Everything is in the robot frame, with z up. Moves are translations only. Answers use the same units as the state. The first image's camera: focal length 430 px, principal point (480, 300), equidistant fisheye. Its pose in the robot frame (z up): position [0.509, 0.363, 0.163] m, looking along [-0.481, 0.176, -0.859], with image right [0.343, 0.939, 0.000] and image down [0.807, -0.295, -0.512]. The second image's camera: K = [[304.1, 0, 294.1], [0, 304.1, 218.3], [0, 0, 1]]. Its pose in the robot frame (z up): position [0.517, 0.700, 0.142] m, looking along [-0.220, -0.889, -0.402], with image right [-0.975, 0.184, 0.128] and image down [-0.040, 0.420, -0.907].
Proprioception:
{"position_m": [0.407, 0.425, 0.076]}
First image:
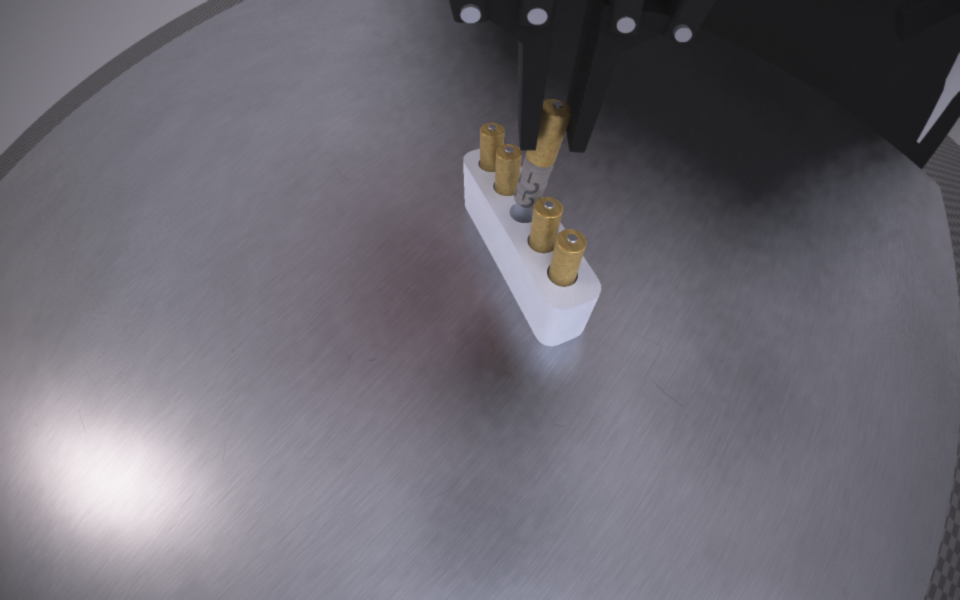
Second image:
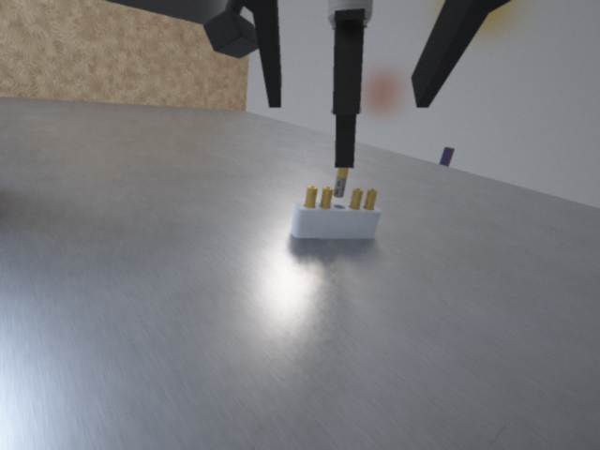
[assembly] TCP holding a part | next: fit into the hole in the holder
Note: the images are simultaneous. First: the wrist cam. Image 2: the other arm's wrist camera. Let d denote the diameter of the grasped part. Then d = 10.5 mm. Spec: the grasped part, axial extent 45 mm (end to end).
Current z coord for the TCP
0.076 m
